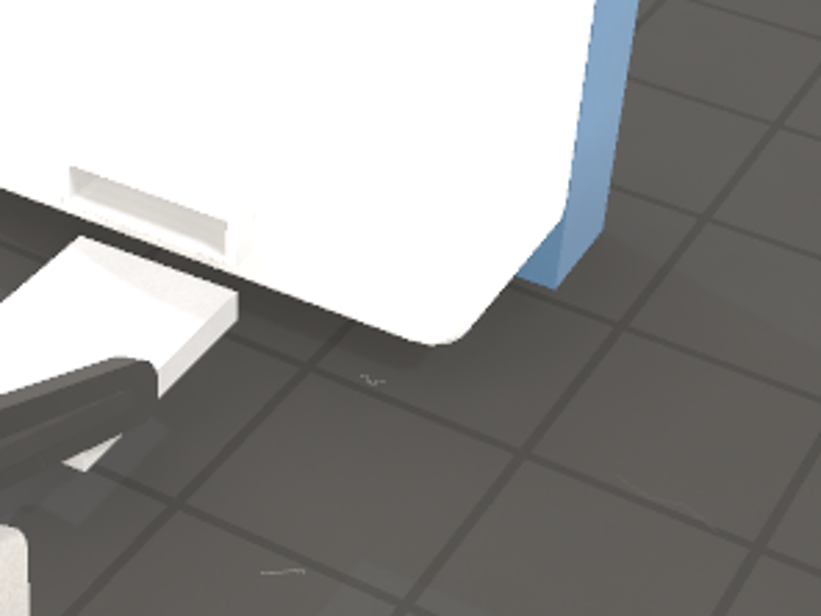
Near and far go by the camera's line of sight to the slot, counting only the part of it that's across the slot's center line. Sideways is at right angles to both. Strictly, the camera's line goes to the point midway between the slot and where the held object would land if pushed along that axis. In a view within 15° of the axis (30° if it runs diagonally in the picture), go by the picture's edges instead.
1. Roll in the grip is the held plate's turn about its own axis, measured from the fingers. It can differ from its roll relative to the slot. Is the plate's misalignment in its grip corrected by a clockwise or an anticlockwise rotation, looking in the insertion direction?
Anticlockwise
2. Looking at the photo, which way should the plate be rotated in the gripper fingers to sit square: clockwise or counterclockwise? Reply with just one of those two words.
counterclockwise
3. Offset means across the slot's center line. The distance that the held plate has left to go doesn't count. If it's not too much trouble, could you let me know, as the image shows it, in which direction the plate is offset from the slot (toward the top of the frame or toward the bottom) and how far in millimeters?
Toward the bottom of the frame, 10.3 mm
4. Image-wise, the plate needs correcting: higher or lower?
Higher
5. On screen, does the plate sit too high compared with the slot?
No
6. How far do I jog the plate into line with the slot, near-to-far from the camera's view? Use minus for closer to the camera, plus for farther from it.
+5.9 mm
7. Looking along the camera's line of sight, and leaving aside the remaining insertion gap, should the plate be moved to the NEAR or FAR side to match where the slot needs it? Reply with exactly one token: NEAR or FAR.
FAR
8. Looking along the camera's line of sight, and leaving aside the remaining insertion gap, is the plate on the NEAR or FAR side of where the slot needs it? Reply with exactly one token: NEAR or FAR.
NEAR
